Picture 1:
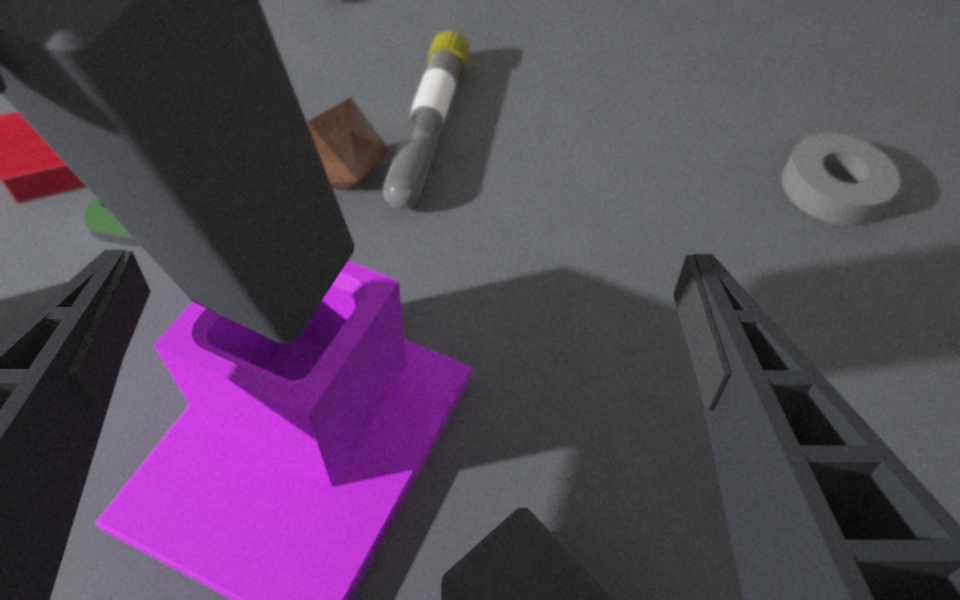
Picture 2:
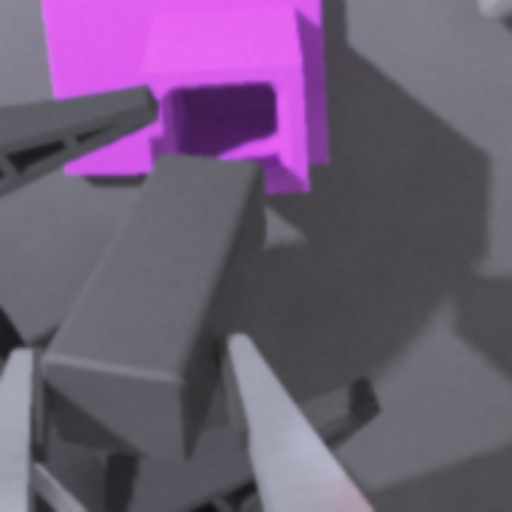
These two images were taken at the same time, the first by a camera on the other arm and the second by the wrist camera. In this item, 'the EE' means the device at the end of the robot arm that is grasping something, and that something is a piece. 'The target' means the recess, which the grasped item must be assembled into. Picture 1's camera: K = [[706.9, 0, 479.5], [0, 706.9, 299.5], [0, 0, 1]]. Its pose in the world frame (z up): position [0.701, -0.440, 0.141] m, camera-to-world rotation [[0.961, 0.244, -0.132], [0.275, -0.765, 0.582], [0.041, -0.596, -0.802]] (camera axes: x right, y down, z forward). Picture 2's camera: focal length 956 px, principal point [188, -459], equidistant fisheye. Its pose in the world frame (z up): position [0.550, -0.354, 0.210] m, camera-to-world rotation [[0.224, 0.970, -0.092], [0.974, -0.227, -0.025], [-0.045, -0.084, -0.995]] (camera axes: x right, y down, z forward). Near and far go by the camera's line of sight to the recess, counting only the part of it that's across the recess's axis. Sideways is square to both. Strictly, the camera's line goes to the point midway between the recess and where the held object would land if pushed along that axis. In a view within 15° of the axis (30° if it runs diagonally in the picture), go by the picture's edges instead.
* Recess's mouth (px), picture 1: [281, 311]
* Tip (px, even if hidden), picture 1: [274, 271]
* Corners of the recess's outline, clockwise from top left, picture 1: [266, 252], [361, 290], [298, 379], [196, 334]
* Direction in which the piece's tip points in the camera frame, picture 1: [0.04, 0.44, 0.90]
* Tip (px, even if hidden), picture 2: [212, 198]
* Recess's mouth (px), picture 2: [226, 135]
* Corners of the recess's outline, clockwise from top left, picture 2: [169, 94], [277, 87], [282, 173], [178, 179]
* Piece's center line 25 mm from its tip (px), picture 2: [178, 276]
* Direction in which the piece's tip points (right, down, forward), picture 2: [0.24, 0.07, 0.97]
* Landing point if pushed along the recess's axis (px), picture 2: [214, 152]
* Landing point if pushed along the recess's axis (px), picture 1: [292, 331]
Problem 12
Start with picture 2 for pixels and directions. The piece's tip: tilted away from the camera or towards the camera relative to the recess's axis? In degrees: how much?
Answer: 1° towards
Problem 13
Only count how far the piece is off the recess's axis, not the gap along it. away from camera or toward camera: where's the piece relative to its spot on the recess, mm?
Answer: away from camera, 4.5 mm
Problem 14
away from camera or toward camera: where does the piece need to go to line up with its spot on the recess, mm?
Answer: toward camera, 4.5 mm
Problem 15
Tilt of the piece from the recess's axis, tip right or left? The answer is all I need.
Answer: Right
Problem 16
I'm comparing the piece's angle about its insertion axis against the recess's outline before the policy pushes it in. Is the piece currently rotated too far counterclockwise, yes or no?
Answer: No.
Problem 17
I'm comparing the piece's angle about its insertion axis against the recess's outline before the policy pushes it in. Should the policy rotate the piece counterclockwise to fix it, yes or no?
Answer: Yes.
